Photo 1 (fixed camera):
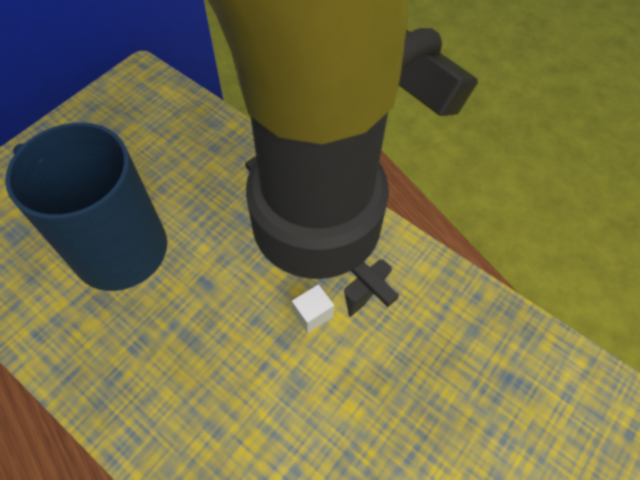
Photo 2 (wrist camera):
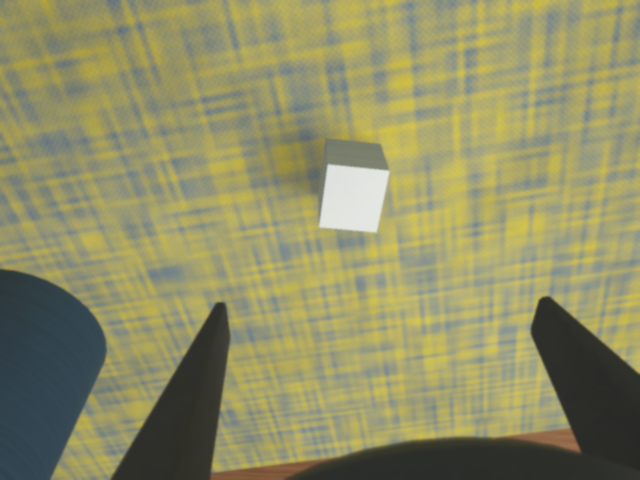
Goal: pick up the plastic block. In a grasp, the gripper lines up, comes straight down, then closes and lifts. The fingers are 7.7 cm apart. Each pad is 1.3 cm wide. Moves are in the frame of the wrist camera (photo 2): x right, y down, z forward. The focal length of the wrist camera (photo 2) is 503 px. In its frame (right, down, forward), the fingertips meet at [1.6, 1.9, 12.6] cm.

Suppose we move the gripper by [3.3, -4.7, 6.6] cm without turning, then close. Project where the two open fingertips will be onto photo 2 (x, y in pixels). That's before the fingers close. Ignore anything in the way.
[345, 169] and [546, 166]

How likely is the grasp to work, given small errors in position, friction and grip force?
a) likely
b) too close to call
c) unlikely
c
